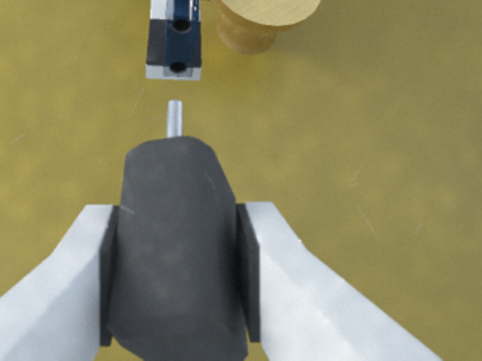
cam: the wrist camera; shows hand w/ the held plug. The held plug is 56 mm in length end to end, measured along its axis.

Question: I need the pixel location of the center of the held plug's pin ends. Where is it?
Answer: [184, 122]

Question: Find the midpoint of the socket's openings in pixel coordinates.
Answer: [179, 48]

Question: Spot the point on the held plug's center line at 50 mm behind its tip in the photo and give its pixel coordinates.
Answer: [183, 324]

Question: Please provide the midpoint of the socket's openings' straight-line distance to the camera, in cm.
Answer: 14.2 cm

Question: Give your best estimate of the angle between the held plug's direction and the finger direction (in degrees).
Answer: 44°

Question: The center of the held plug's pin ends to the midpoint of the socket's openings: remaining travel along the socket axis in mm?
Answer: 21.3 mm

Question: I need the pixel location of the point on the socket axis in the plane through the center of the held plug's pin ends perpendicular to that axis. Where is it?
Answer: [178, 105]

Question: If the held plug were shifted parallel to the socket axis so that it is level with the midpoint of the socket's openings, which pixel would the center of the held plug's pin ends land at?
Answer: [185, 65]

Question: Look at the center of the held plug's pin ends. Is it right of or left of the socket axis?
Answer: right

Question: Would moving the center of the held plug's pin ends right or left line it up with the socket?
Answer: left

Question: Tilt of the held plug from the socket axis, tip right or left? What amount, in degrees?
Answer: 0°

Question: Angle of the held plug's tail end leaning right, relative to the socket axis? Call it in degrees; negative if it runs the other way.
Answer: 0

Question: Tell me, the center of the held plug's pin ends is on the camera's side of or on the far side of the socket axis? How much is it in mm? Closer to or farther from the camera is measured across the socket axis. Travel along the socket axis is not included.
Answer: far side, 8.4 mm

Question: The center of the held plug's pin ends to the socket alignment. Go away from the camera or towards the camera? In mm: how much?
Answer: towards, 8.4 mm

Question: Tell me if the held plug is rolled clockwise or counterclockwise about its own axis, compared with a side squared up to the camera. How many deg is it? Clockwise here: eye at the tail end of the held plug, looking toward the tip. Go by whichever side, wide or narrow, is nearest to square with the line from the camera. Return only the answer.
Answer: counterclockwise, 16°

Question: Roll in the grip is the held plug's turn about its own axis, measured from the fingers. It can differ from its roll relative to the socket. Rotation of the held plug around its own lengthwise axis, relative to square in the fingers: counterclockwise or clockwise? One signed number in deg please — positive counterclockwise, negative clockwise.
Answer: 16

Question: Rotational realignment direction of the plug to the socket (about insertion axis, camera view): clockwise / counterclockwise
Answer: clockwise

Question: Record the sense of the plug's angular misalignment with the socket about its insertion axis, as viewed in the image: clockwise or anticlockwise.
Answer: anticlockwise
